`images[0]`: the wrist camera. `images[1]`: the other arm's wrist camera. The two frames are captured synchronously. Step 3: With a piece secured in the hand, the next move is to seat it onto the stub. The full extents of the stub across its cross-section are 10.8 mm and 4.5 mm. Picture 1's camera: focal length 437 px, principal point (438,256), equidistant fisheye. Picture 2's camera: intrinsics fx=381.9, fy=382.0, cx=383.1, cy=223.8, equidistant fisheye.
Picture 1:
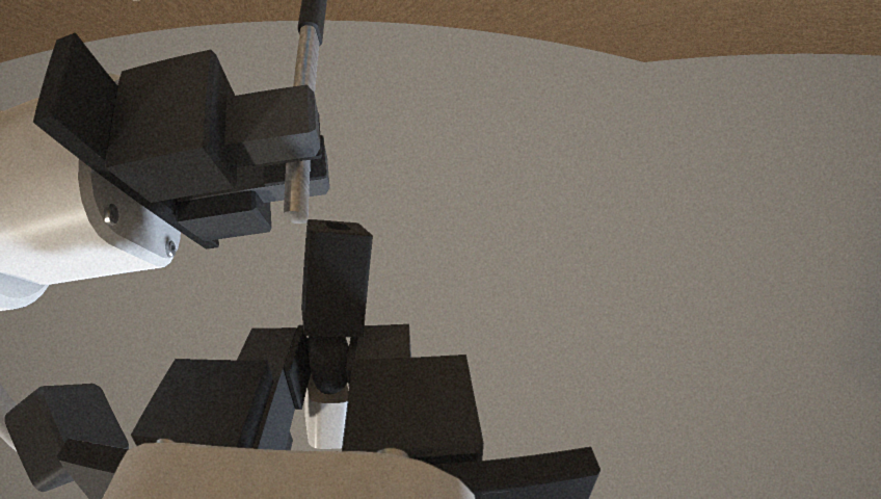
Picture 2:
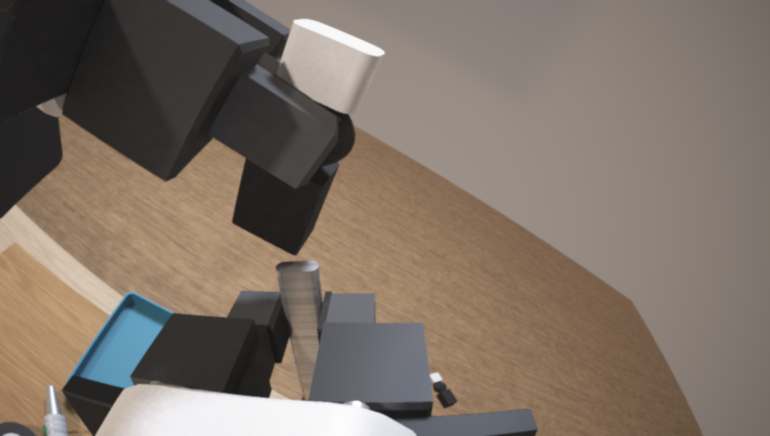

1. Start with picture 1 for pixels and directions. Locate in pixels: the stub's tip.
(296,217)
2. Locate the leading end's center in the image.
(337,226)
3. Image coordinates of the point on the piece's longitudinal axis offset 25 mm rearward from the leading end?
(329,331)
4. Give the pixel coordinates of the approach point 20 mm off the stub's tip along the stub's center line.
(295,299)
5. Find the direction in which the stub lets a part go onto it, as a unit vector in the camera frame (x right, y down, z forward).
[-0.05, -0.98, 0.20]
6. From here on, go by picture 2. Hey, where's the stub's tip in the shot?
(296,266)
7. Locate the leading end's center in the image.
(273,226)
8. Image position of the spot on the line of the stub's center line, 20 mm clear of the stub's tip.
(287,192)
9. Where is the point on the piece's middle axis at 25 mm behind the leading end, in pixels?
(298,147)
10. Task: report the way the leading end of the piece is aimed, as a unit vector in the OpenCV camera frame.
[-0.39, 0.73, 0.56]
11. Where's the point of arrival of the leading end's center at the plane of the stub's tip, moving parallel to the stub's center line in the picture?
(275,241)
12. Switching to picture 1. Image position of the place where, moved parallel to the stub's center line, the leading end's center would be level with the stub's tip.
(337,205)
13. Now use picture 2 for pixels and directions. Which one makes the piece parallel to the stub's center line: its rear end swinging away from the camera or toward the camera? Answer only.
Away
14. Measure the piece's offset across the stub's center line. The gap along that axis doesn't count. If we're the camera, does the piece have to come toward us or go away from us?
toward us
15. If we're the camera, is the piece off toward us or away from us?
away from us
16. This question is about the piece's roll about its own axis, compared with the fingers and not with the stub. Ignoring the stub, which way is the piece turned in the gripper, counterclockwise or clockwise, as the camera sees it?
It's turned clockwise in the gripper.
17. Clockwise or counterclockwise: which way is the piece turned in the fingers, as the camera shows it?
clockwise
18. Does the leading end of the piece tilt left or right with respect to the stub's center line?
Left
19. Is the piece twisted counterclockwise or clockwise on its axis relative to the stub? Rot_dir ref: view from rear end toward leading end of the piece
Clockwise
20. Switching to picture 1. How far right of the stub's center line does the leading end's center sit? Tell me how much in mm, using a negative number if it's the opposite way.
9.9
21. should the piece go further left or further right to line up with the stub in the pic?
further left
